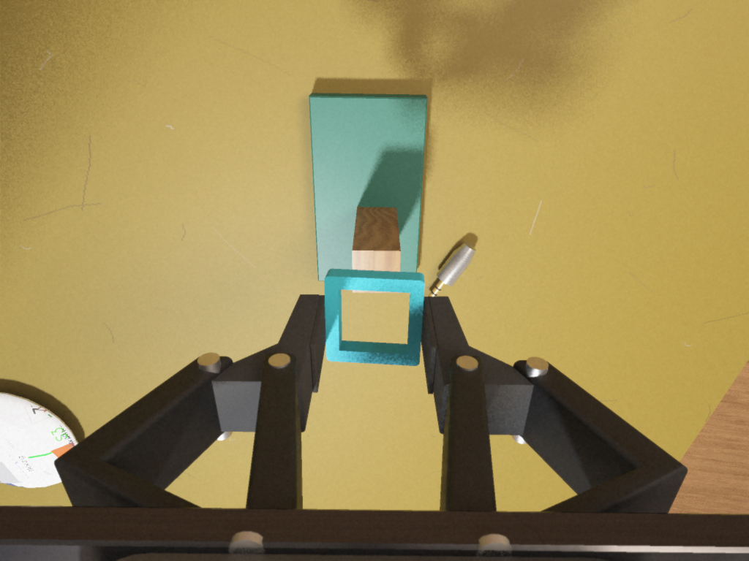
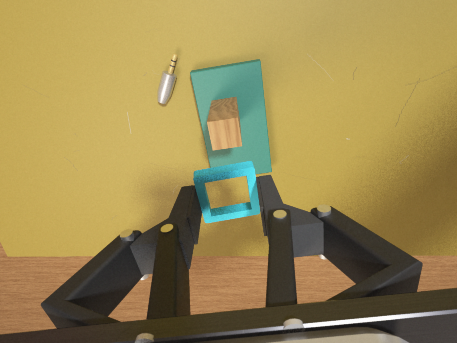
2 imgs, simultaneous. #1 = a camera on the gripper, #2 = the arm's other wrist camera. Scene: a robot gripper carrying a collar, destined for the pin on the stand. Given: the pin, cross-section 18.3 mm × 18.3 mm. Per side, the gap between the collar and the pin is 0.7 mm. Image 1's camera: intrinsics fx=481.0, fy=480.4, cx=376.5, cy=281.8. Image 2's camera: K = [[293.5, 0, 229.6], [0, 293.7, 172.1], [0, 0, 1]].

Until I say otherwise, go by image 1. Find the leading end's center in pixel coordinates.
(375, 313)
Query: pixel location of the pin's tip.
(376, 272)
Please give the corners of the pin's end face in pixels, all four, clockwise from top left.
(352, 250), (400, 251), (398, 293), (352, 292)
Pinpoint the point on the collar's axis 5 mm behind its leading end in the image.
(373, 321)
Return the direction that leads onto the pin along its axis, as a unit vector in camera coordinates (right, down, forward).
[0.00, -0.48, 0.88]
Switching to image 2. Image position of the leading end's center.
(227, 189)
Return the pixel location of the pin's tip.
(224, 134)
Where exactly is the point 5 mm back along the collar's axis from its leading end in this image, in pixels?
(228, 195)
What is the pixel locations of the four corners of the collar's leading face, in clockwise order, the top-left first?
(192, 170), (252, 160), (258, 206), (205, 215)
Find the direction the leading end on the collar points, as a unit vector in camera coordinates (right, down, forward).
[-0.08, -0.54, 0.84]
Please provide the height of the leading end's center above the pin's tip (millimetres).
45.5 mm
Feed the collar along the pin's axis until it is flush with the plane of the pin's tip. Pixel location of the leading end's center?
(228, 149)
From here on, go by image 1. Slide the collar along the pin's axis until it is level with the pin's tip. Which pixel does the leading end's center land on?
(375, 248)
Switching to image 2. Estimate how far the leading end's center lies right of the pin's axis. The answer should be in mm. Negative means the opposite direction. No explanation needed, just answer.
+2.2
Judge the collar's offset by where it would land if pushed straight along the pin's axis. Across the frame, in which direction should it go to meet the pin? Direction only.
left
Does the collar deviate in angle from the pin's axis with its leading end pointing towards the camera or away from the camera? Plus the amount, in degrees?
towards, 4 deg
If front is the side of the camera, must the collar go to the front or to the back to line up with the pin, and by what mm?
To the front, 10.0 mm.
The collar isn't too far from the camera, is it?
Yes, it is.
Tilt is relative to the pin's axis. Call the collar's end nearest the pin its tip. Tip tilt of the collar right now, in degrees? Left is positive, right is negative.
+5°
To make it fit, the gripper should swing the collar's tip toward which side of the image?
Right
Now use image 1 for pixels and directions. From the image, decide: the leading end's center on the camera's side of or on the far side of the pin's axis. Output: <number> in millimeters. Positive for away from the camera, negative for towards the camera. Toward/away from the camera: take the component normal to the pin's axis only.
-10.2
